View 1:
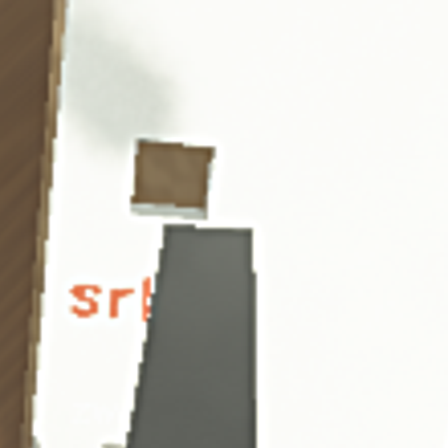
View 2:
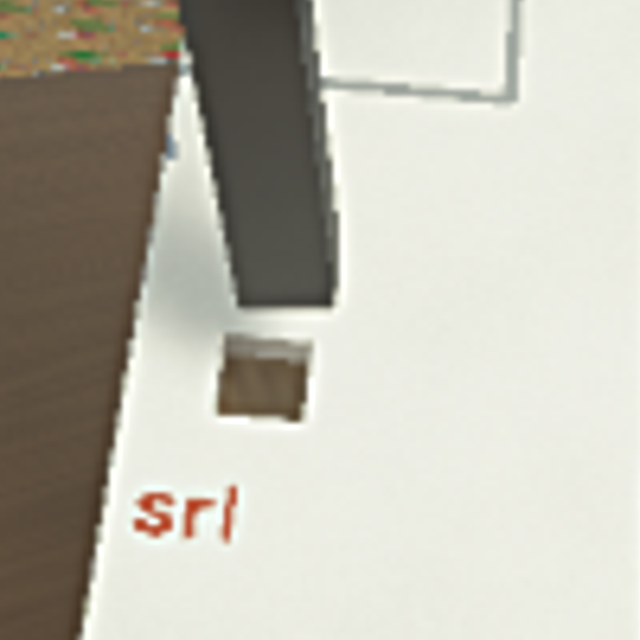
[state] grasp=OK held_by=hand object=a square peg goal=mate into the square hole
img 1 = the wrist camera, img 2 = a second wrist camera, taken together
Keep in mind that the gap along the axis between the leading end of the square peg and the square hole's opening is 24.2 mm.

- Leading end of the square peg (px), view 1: (207, 267)
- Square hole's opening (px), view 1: (172, 181)
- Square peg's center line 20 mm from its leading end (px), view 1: (200, 348)
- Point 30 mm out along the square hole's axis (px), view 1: (183, 277)
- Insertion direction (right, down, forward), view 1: [0.00, -0.39, 0.92]
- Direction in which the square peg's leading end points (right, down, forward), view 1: [0.09, -0.37, 0.93]
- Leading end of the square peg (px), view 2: (289, 267)
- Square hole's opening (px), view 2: (263, 377)
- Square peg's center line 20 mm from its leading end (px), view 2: (269, 143)
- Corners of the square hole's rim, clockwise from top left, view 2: (224, 333), (312, 341), (303, 421), (212, 413)
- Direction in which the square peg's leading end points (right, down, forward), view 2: [0.07, 0.59, 0.80]
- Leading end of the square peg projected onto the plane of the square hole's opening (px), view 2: (289, 388)
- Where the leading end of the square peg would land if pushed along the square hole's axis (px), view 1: (195, 191)
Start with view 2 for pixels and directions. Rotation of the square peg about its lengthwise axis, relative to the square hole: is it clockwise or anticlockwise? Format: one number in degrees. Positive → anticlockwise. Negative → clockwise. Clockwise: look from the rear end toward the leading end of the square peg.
+4.0
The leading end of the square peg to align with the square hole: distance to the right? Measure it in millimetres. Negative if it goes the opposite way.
-2.7
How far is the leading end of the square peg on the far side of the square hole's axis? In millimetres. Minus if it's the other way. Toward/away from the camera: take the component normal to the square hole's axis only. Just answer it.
-1.4
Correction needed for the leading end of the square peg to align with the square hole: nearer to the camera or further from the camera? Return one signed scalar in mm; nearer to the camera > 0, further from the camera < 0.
-1.4
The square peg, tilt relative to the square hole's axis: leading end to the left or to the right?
Right
